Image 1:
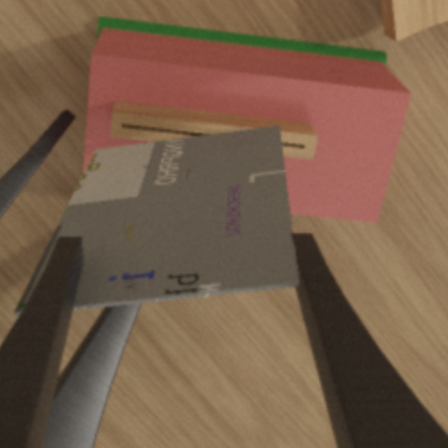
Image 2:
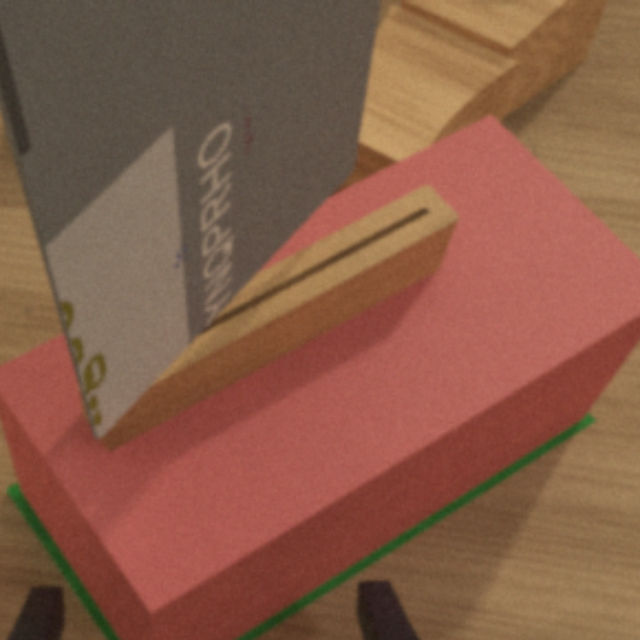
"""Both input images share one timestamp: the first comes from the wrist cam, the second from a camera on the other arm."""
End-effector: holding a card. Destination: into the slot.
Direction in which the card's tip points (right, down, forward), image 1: [0.07, -0.43, 0.90]
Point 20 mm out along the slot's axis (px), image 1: (217, 162)

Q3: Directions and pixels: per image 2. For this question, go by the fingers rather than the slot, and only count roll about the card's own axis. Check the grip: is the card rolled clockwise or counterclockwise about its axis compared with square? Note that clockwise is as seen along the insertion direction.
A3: Counterclockwise
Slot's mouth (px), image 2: (276, 289)

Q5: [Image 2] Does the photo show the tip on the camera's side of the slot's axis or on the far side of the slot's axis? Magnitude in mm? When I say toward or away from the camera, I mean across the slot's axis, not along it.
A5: 5.5 mm to the camera's side

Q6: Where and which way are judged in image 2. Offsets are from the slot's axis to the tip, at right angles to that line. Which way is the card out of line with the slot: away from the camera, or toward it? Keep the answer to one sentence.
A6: It is out of line toward the camera.
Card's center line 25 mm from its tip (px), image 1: (179, 172)

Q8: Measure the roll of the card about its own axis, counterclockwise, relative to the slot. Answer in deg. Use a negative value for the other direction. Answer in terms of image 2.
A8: 17

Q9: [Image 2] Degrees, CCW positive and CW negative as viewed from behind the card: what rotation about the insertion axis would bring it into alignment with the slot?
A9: -17°
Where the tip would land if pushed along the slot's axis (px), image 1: (186, 133)
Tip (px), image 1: (186, 138)

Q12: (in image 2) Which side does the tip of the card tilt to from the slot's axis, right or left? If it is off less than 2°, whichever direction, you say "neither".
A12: Right

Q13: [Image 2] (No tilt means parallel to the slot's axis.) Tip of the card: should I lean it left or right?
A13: Left.
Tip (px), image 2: (230, 297)
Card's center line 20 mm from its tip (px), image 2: (230, 194)

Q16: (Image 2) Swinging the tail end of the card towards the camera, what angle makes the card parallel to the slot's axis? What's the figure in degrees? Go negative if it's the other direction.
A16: -3

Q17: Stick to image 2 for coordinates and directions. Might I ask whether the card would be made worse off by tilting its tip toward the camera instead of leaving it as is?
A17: No
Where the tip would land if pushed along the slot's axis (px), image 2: (228, 316)
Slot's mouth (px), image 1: (214, 136)
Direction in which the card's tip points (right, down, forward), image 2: [0.02, 0.35, 0.94]

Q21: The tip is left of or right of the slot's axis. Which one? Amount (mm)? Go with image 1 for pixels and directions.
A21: 8.1 mm left
